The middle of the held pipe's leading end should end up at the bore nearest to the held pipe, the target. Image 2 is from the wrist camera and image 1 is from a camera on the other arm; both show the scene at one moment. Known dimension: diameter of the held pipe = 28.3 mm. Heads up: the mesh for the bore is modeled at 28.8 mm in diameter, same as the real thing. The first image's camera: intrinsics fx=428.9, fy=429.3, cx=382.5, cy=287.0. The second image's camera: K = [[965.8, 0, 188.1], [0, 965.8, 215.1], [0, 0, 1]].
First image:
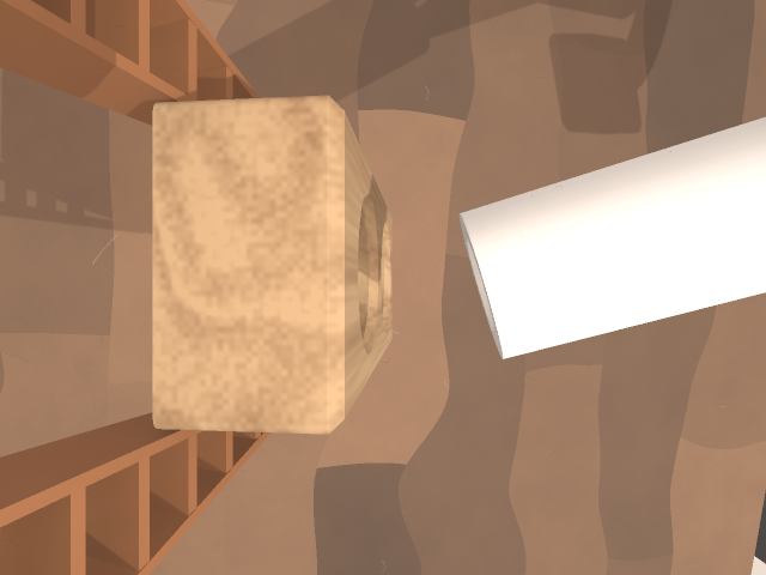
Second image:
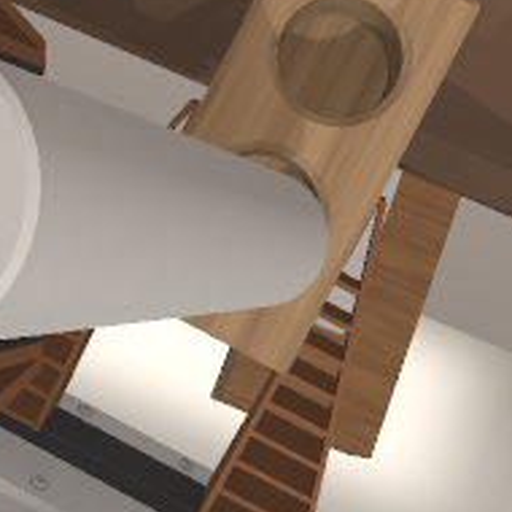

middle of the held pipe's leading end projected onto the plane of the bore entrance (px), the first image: (366, 285)
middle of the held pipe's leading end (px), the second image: (260, 238)
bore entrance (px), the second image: (258, 212)
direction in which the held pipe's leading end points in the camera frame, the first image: [-0.95, 0.28, 0.16]
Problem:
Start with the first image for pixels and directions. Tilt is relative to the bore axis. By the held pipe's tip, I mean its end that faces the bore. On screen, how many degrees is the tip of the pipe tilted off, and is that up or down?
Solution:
16°, down
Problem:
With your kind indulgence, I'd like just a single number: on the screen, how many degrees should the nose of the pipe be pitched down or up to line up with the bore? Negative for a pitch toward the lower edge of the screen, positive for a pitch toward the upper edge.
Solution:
+16°
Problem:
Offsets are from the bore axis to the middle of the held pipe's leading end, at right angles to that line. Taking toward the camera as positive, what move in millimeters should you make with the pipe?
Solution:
-5 mm
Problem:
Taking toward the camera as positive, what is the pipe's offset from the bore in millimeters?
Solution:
5 mm
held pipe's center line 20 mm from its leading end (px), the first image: (588, 255)
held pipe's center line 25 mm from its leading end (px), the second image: (224, 233)
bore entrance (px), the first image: (369, 273)
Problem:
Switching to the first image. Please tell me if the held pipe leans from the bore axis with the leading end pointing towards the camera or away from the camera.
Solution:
away
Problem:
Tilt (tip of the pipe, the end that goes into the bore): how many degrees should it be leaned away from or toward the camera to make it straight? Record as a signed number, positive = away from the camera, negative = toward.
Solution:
-4°
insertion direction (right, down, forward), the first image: [-1.00, 0.00, 0.09]
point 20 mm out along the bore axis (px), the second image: (259, 212)
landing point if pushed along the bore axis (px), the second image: (258, 235)
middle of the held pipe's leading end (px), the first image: (480, 285)
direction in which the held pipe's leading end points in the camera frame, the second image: [0.33, 0.06, 0.94]
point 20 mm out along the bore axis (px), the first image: (468, 272)
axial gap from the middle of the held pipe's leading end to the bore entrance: 2.2 cm
